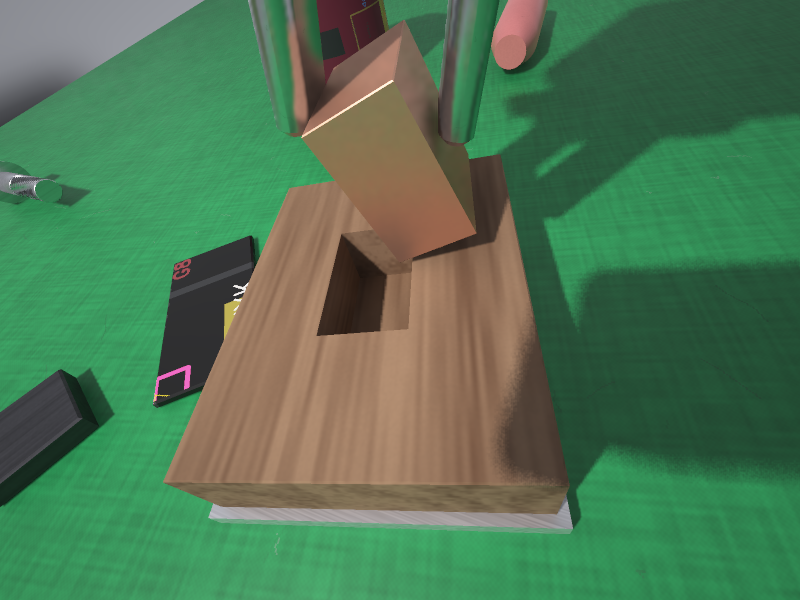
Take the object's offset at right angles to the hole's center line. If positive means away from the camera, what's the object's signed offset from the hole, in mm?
+13 mm
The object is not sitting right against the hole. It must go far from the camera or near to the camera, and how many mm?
Near to the camera, by 13 mm.
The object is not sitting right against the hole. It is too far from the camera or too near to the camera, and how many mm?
Too far from the camera, by 13 mm.
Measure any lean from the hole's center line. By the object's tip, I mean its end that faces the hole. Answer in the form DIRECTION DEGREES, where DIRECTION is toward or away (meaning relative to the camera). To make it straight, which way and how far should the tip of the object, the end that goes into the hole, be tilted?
away 4
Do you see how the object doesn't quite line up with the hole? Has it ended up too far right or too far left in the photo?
It's ended up too far right.
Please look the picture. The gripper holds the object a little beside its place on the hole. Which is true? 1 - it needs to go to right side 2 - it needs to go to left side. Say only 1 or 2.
2
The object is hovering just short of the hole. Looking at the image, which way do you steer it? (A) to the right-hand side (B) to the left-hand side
B
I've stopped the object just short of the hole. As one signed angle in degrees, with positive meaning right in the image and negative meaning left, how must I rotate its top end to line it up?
18°
